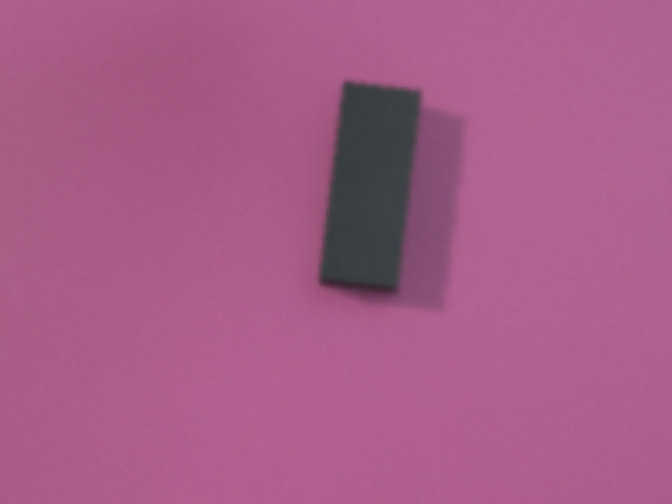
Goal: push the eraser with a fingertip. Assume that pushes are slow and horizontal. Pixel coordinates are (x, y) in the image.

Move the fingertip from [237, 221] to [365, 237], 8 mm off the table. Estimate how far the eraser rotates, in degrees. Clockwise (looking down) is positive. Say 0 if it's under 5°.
-34

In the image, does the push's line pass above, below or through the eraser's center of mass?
Below it

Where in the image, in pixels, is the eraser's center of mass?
[370, 188]
